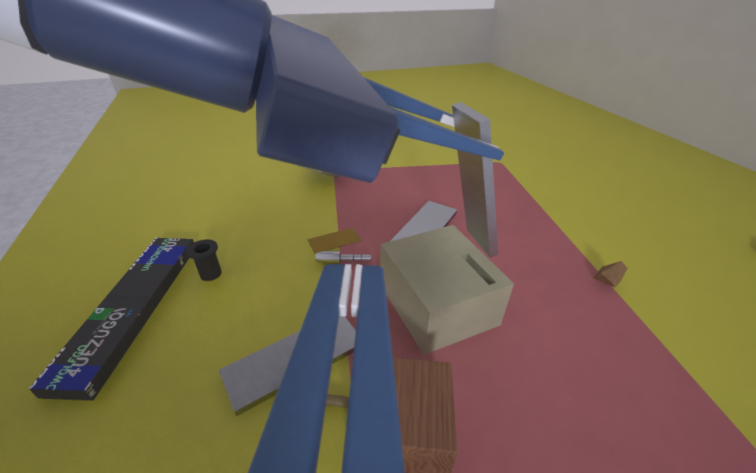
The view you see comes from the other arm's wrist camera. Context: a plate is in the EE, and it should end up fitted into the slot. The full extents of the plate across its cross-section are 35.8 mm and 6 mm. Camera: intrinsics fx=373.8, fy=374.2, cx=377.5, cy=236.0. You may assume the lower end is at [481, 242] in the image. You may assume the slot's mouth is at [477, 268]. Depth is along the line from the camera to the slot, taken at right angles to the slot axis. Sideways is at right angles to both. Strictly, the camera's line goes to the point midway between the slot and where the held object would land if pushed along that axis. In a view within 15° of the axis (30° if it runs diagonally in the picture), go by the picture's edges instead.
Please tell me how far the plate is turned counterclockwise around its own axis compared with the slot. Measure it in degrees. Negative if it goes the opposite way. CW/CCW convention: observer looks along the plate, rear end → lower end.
-9

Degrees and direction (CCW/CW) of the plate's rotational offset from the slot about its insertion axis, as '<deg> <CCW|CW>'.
9 CW

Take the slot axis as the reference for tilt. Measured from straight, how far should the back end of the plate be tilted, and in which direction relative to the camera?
5°, away from the camera

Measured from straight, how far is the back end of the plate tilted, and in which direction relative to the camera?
5°, toward the camera

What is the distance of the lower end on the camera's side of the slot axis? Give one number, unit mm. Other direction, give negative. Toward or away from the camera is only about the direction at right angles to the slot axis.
1.4

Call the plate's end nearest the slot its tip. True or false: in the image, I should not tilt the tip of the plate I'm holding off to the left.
False
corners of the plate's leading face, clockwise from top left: [467, 230], [474, 227], [498, 255], [490, 258]
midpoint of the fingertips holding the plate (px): [480, 138]
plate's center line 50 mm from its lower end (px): [476, 182]
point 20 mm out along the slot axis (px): [482, 247]
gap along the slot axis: 25.9 mm
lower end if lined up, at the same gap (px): [483, 241]
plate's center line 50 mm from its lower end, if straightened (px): [495, 180]
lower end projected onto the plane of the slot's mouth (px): [475, 269]
